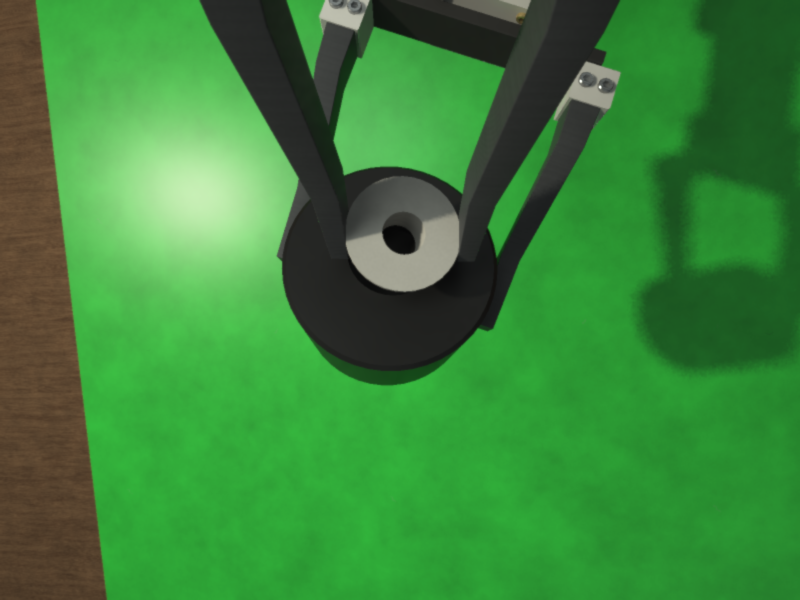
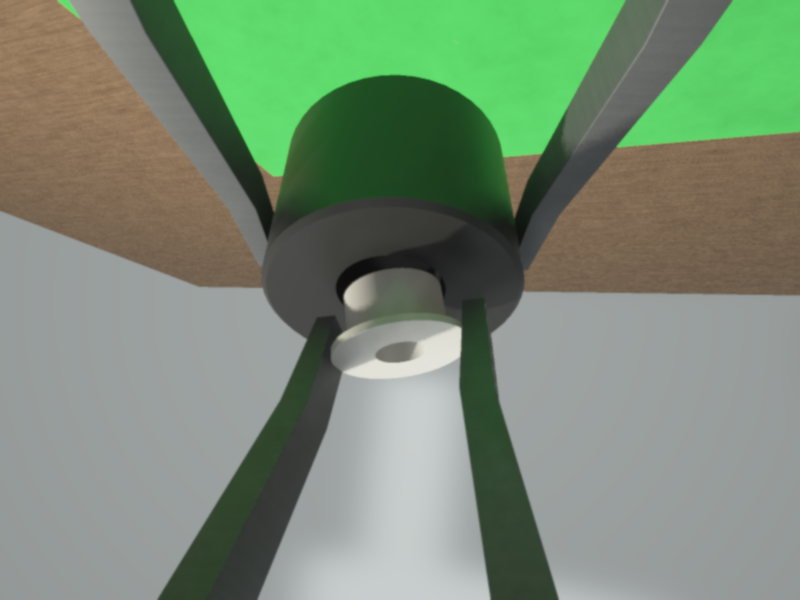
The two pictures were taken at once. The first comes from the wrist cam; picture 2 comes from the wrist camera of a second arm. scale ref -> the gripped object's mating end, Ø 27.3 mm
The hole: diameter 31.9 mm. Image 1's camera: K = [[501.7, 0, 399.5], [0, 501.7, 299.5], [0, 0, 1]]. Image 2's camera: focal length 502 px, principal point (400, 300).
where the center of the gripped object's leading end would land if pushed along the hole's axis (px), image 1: (395, 247)
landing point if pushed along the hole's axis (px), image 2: (392, 287)
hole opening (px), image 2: (390, 291)
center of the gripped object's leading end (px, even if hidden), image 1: (396, 244)
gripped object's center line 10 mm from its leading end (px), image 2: (397, 326)
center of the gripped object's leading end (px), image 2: (392, 295)
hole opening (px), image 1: (392, 252)
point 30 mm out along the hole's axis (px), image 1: (395, 217)
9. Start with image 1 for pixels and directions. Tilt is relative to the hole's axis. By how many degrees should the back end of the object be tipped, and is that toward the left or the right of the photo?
7°, toward the left.
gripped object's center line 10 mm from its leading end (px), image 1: (400, 238)
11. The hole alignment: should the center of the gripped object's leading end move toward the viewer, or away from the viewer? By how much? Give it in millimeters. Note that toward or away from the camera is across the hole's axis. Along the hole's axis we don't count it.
toward, 1.9 mm
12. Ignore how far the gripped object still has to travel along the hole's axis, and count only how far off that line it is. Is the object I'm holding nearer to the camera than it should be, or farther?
It's farther than it should be.
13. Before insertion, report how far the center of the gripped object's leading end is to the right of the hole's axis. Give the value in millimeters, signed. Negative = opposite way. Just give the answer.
1.0
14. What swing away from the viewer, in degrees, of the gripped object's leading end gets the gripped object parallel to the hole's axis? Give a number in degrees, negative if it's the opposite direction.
-9
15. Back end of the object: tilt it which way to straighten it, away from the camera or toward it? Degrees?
Away from the camera, 9°
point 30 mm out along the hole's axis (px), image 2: (388, 385)
